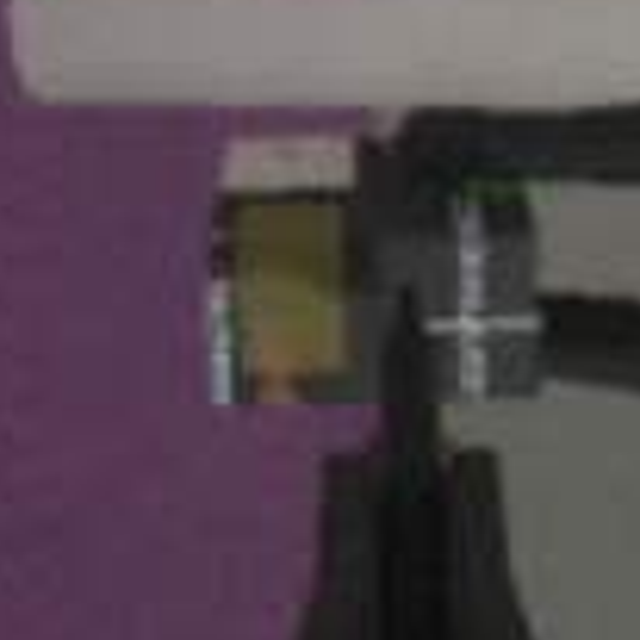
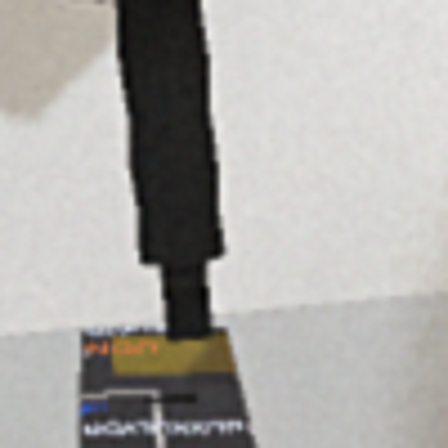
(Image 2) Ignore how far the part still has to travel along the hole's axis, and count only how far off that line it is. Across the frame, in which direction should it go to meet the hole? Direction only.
left
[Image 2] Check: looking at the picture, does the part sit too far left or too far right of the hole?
Too far right
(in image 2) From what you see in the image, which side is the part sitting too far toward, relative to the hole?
The right
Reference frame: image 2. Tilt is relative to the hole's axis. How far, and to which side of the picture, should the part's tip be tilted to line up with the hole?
5° to the left
